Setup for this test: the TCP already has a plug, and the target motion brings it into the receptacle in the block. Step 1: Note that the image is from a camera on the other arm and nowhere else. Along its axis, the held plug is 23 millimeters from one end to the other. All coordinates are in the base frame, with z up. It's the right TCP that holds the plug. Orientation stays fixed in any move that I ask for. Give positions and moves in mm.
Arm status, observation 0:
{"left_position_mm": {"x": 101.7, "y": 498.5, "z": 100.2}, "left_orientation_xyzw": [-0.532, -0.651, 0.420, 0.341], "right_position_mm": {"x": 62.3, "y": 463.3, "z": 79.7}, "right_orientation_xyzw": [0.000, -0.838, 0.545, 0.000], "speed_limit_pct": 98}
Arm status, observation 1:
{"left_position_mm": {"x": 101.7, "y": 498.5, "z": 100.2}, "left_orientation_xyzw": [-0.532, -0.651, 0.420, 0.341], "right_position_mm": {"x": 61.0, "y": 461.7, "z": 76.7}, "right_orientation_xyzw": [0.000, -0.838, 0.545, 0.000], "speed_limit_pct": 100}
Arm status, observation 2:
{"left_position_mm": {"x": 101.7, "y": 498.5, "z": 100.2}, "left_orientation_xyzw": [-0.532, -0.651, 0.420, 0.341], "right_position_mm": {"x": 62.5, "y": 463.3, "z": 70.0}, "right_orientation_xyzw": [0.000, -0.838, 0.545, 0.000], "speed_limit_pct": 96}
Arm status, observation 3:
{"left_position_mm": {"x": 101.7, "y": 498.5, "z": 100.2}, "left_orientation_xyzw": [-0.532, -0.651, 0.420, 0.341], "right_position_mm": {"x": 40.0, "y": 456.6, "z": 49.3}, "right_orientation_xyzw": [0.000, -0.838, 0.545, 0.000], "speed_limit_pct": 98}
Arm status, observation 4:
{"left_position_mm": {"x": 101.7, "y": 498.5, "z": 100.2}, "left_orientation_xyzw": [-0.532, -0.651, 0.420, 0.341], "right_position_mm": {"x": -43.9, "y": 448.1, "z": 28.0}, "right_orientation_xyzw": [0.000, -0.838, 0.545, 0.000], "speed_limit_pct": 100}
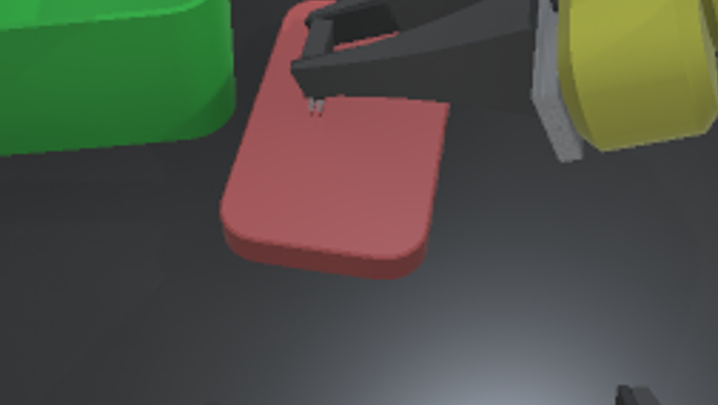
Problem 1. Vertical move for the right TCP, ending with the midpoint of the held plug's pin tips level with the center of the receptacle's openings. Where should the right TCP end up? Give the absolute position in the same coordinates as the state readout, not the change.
{"x": -43.9, "y": 448.1, "z": 26.5}

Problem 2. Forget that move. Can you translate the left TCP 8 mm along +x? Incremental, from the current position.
{"x": 8.0, "y": 0.0, "z": 0.0}
